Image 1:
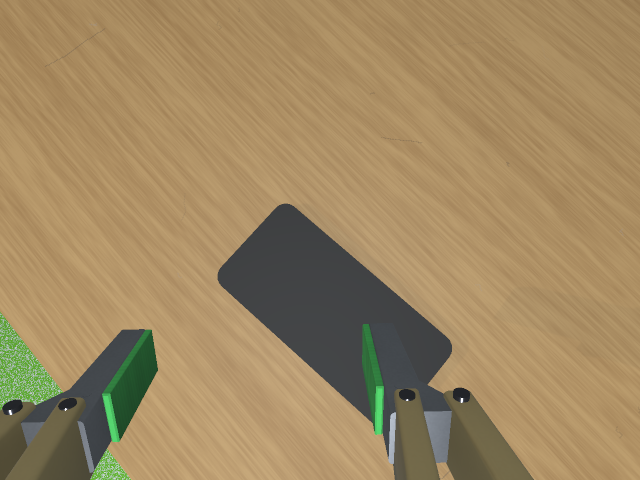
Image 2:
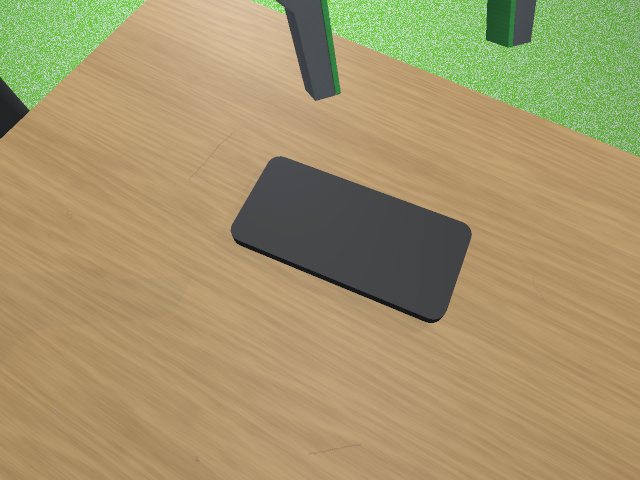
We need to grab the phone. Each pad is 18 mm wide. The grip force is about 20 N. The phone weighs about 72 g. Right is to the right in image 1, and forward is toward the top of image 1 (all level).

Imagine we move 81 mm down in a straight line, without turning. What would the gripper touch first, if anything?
Nothing
